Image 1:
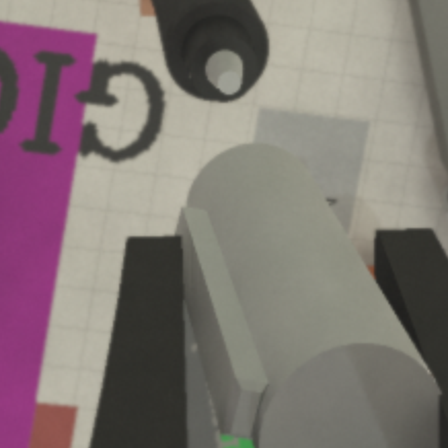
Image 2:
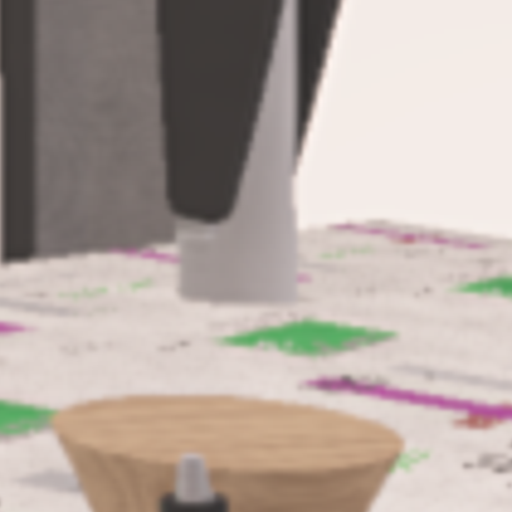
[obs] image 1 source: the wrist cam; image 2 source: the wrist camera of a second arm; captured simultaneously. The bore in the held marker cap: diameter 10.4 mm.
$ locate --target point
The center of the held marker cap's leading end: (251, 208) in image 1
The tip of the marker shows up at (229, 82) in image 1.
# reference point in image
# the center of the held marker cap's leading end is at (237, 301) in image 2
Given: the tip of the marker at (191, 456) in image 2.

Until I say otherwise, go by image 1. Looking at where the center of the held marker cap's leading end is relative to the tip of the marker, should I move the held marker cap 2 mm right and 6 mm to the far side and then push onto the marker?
No. That move goes the wrong way. Tilt the held marker cap's tail end 3° left, pivoting on its leading end. Move the held marker cap 2 mm right and 6 mm to the near side. Then slide it straight on.
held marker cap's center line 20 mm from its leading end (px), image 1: (295, 306)
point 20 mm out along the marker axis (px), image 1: (252, 144)
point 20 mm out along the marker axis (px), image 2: (184, 296)
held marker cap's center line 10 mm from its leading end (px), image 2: (236, 217)
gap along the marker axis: 20 mm
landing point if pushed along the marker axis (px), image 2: (243, 460)
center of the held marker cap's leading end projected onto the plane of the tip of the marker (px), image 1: (228, 138)
